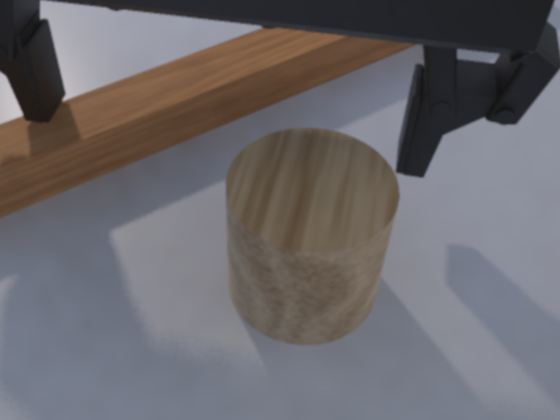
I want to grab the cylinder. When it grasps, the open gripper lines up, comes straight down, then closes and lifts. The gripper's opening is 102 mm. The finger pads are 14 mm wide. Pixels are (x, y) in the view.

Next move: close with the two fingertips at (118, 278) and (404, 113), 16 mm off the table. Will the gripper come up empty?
Yes.
